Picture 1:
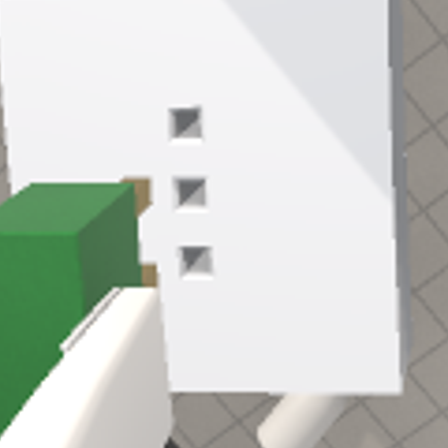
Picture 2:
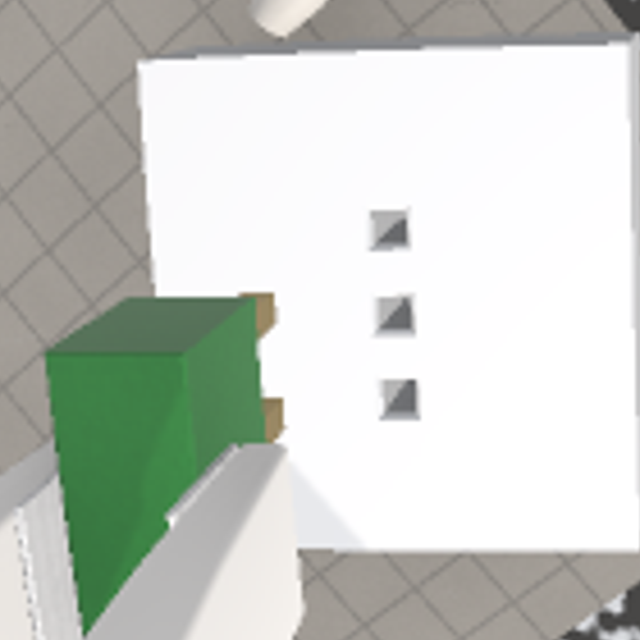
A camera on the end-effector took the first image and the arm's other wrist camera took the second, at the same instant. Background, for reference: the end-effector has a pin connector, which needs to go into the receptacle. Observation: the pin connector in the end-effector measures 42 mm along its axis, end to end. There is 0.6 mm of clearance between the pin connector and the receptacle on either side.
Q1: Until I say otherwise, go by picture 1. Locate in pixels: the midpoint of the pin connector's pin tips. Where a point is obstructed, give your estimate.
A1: [145, 276]

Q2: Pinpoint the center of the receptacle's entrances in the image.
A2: [190, 195]

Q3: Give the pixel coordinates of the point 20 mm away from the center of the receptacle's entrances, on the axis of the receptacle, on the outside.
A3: [159, 228]

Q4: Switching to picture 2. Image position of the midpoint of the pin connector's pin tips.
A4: [268, 413]

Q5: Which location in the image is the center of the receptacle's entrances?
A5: [392, 314]

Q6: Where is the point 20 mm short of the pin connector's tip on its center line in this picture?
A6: [212, 475]

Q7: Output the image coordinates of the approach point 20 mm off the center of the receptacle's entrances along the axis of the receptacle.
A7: [359, 353]

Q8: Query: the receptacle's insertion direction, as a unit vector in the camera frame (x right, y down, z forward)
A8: [0.00, -0.25, 0.97]

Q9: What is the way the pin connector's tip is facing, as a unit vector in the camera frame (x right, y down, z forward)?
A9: [0.00, -0.25, 0.97]

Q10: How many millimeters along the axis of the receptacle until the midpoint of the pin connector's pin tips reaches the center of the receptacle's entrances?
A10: 44.3 mm

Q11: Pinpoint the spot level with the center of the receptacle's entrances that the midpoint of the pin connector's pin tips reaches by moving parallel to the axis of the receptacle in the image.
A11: [358, 315]

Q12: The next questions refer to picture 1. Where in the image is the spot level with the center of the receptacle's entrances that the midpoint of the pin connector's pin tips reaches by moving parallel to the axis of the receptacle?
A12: [218, 194]

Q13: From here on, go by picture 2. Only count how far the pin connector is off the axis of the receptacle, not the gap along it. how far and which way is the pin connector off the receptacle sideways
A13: 4.9 mm left

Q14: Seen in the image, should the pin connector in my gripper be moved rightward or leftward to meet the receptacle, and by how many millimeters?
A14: Rightward, 4.9 mm
